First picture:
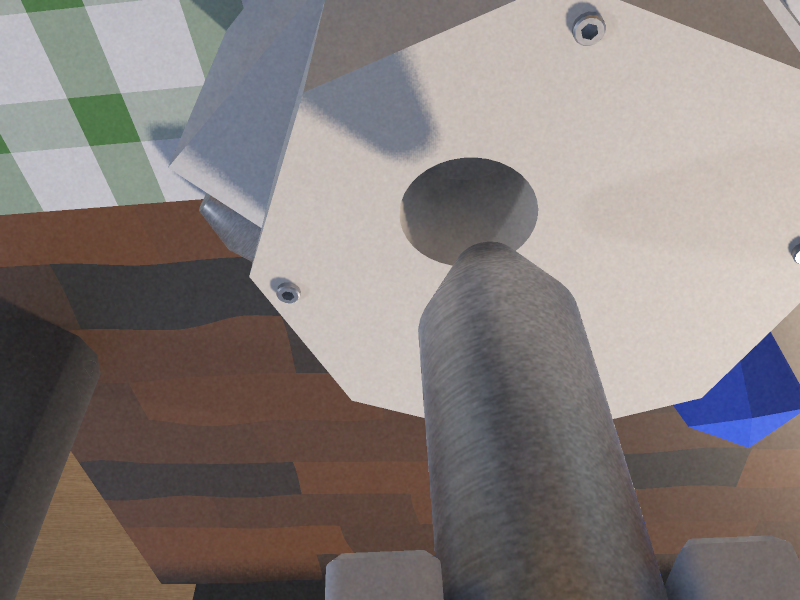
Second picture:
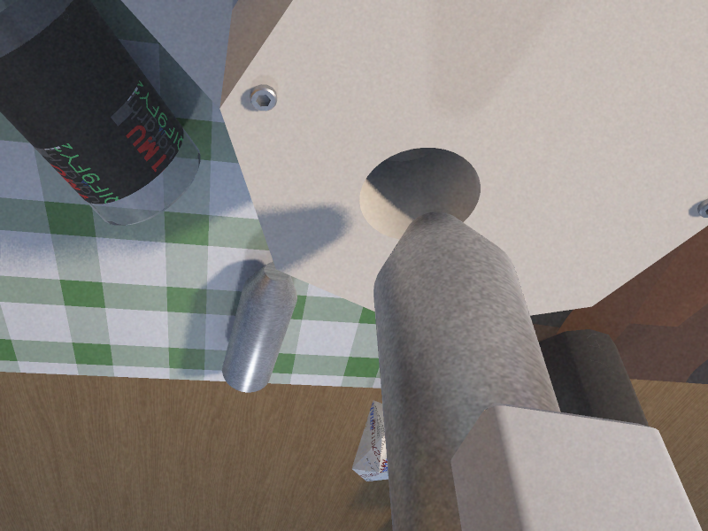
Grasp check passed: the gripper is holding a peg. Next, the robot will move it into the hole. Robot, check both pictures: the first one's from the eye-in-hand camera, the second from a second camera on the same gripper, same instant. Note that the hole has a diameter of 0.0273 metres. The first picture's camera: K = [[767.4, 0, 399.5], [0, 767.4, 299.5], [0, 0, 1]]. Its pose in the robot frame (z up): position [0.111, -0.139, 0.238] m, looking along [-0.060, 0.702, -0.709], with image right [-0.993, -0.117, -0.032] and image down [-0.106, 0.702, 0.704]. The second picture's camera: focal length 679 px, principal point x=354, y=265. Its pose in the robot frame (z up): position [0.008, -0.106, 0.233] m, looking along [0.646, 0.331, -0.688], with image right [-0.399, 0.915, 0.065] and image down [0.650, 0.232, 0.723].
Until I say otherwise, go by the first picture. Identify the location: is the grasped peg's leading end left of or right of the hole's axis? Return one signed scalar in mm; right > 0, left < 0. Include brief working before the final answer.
Tip at x=487, y=267, hole at x=468, y=215
Gap along the axis ≈ 15.4 mm
Pushed straight in, it lands at x=483, y=215
Its miss has a component of 14.9 px right
Scale that way ≈ 5.1 px/mm
Offset = 14.9 / 5.1 = 2.9 mm
So: 2.9
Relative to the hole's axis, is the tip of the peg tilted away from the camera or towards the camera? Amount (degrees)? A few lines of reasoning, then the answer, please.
If it were straight, the peg would be seen about 42° from end-on
It's seen about 40° from end-on
Its rear end leans 42 - 40 = 2° towards the camera, so its tip points away from the camera
So: Away, 2°
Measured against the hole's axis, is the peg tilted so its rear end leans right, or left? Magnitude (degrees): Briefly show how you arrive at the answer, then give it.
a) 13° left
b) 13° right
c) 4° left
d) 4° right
Tip at x=487, y=267
50 mm back along its center line: x=531, y=504
If it were straight, that would be at x=504, y=514
The difference has a component of 27.4 px right
At about 7.45 px/mm, that's 27.4 / 7.45 = 3.7 mm
Its rear end leans asin(3.7 / 50) = 4° that way, so its tip points left
So: d
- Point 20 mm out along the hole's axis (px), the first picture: x=471, y=285
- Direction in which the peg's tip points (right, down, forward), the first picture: [-0.04, -0.67, 0.74]
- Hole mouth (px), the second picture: x=420, y=197
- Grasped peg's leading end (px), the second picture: x=434, y=235
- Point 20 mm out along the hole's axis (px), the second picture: x=432, y=260
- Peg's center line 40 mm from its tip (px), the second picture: x=464, y=391
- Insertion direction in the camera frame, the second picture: [-0.07, -0.72, 0.69]
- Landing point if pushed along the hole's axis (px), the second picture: x=424, y=187
